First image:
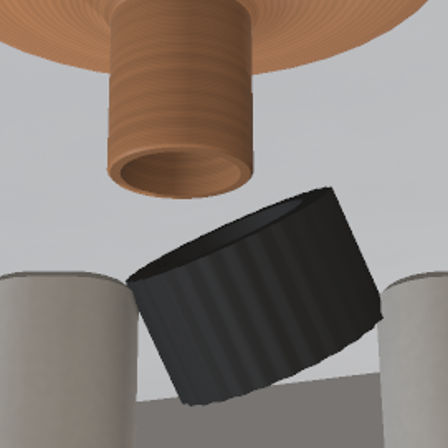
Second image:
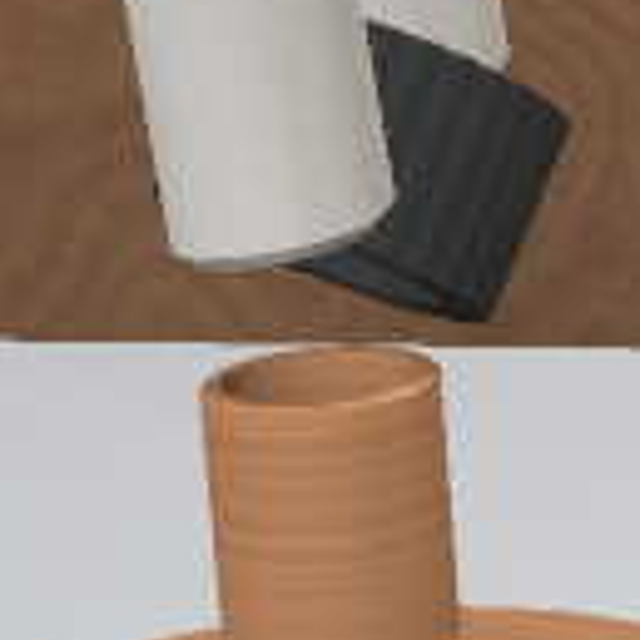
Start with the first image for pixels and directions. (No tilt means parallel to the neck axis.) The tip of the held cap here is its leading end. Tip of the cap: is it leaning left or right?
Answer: Left.

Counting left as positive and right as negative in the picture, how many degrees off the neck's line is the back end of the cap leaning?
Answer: -24°

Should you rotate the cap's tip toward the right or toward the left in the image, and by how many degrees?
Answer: Toward the right, 24°

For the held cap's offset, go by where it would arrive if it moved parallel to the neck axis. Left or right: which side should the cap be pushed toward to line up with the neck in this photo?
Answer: left

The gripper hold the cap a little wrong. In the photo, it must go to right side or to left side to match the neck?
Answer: Left side

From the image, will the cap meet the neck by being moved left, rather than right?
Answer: Yes

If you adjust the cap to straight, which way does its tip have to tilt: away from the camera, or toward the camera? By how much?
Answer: Away from the camera, 24 degrees

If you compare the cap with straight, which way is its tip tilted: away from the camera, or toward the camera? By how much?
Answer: Toward the camera, 24 degrees
